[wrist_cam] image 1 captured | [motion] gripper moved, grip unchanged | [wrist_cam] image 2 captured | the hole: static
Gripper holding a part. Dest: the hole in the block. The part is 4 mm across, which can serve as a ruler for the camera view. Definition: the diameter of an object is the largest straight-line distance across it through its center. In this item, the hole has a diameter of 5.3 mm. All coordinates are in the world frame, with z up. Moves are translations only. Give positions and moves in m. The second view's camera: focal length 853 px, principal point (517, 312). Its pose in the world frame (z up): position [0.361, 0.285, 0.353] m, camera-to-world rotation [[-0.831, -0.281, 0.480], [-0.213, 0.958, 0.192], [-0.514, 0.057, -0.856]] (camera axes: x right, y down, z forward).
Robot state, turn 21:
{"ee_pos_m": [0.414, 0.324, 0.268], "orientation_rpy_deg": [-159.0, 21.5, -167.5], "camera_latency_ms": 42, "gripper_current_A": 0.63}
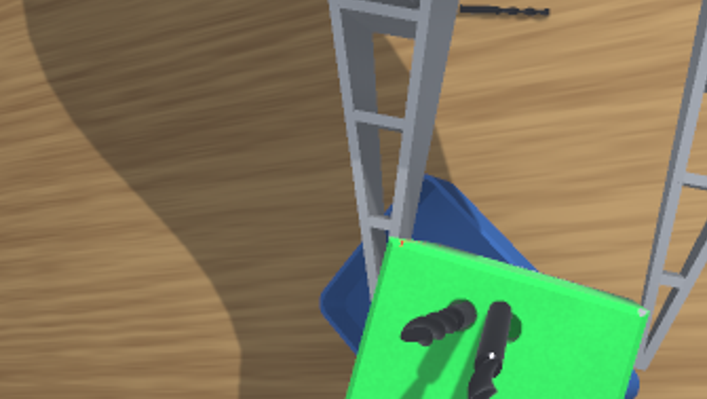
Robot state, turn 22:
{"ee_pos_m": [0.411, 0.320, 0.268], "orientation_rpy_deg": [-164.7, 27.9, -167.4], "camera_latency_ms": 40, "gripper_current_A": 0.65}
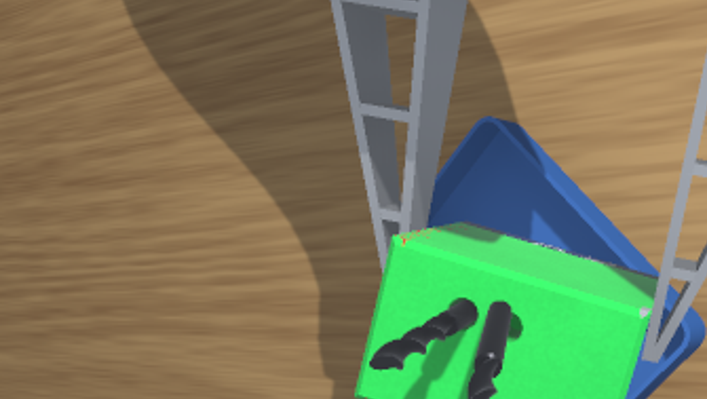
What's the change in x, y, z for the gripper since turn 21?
[-0.003, -0.004, 0.000]
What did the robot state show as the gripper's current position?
[0.411, 0.320, 0.268]
